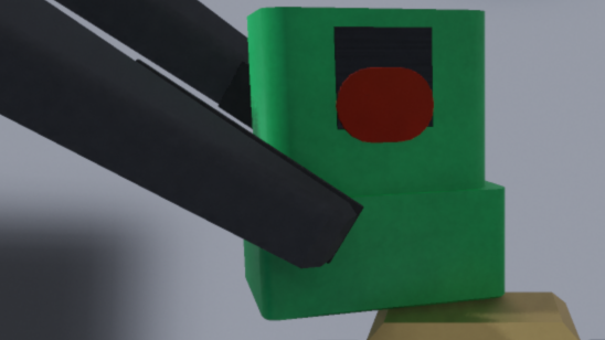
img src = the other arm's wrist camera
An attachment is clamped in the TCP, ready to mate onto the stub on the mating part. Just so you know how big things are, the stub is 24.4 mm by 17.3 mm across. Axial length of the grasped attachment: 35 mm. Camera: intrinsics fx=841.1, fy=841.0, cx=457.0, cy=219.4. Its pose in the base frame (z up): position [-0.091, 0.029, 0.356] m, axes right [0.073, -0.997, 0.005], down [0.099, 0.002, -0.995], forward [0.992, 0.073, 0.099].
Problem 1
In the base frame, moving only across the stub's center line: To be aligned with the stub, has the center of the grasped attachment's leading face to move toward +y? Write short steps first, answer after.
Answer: Move to the right ≈ 13.0 mm, along [0.12, -0.99, 0.03]
Move away from the viewer ≈ -10.0 mm, along [0.95, 0.12, 0.27]
y: 13.0 × -0.99 + -10.0 × 0.12 = -14.1 mm
Final answer: no
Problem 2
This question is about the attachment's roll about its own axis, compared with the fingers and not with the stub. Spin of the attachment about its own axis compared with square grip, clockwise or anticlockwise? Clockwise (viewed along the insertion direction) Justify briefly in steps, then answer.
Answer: Across its leading end, its midline runs from (252, 297) to (476, 276)
Square in the fingers, that would run from (260, 283) to (483, 290)
So it's rolled about 28° anticlockwise
Final answer: anticlockwise
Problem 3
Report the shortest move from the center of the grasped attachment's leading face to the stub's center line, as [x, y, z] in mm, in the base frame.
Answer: [-8.0, -14.1, -2.4]
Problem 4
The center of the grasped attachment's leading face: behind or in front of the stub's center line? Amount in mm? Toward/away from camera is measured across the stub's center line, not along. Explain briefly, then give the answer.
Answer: Leading end at (369, 286), stub at (472, 306)
Gap along the axis ≈ 0.1 mm
Pushed straight on, it lands at (369, 287)
Its miss has a component of 20.8 px away from the viewer
Scale that way ≈ 2.08 px/mm
Offset = 20.8 / 2.08 = 10.0 mm
Final answer: behind, 10.0 mm
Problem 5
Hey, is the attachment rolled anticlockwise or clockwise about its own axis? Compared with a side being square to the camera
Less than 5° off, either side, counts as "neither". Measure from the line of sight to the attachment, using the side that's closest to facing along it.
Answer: anticlockwise
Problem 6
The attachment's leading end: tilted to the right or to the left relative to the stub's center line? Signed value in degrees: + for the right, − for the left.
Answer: 0
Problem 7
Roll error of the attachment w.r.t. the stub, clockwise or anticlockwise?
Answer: anticlockwise
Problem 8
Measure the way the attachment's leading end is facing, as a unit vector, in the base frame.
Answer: [0.27, 0.01, -0.96]
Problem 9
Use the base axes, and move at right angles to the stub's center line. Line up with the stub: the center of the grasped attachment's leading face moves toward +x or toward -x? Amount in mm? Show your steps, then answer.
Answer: Move to the right ≈ 13.0 mm, along [0.12, -0.99, 0.03]
Move away from the viewer ≈ -10.0 mm, along [0.95, 0.12, 0.27]
x: 13.0 × 0.12 + -10.0 × 0.95 = -7.9 mm
Final answer: -x, 7.9 mm
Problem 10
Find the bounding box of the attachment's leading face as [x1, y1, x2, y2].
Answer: [244, 259, 509, 322]
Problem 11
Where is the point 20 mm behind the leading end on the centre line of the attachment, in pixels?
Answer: (365, 135)
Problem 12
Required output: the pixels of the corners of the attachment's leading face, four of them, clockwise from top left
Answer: (244, 276), (449, 259), (509, 297), (263, 322)
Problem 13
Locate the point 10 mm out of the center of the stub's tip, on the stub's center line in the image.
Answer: (472, 225)
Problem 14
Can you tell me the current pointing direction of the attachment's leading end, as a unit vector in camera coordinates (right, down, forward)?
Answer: [0.01, 0.98, 0.18]
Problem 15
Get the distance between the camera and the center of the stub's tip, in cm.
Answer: 10.3 cm
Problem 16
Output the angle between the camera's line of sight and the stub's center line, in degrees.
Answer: 74°
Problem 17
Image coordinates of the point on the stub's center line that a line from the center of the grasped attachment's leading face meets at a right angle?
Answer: (472, 305)
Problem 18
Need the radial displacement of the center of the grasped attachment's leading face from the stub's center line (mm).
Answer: 16.4 mm
